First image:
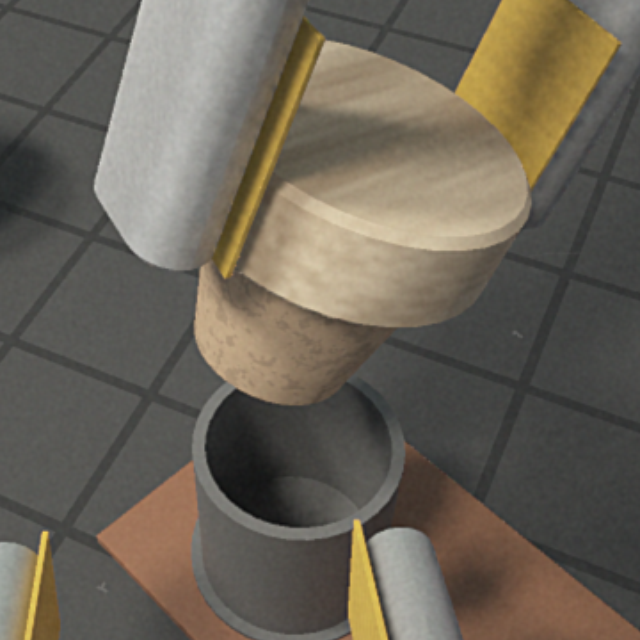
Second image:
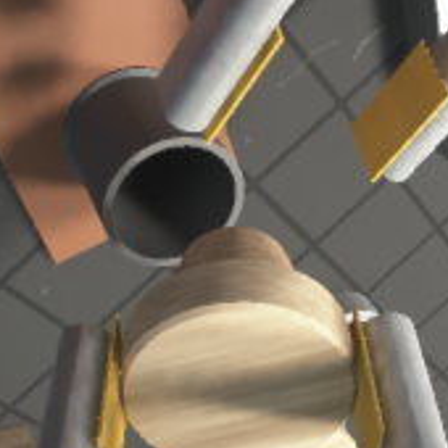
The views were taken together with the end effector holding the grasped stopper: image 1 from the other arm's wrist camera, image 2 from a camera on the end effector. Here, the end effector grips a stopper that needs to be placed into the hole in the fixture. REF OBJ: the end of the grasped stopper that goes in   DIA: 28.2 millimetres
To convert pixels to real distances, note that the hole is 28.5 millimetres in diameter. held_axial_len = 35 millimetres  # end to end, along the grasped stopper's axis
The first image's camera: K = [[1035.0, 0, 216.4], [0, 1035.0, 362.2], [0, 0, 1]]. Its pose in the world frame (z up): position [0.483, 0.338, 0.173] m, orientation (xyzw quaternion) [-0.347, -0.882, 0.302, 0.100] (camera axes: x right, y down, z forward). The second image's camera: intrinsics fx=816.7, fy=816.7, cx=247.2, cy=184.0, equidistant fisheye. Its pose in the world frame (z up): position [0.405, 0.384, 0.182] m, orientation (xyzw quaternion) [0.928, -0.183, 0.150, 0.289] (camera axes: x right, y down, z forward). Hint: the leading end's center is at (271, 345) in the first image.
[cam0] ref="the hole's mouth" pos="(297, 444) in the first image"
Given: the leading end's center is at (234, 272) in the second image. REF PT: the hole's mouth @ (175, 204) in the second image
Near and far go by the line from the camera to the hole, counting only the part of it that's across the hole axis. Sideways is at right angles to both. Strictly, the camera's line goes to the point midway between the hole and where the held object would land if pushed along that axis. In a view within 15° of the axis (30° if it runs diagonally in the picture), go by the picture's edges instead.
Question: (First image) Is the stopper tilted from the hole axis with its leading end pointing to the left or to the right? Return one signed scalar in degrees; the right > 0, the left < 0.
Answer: -18
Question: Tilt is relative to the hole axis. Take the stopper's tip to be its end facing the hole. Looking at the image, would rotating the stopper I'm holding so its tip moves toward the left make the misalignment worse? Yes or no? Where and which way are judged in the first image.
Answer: Yes
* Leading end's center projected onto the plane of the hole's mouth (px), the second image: (192, 208)
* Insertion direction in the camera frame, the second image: [-0.38, -0.48, 0.79]
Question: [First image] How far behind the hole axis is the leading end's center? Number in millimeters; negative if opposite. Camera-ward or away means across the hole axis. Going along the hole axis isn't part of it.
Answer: -0.3
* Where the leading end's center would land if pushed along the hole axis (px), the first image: (270, 445)
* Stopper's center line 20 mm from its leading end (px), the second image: (236, 340)
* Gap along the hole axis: 24.8 mm
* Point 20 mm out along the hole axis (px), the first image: (302, 365)
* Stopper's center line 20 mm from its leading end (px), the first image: (325, 228)
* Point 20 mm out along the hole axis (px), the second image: (207, 255)
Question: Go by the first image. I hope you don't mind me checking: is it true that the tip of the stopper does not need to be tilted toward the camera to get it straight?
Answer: Yes
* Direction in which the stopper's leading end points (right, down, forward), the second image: [-0.03, -0.51, 0.86]
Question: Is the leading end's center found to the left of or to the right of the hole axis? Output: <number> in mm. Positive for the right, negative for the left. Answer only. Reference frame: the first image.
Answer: -4.2
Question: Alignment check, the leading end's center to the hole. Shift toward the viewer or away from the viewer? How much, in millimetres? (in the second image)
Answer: 3.3 mm toward
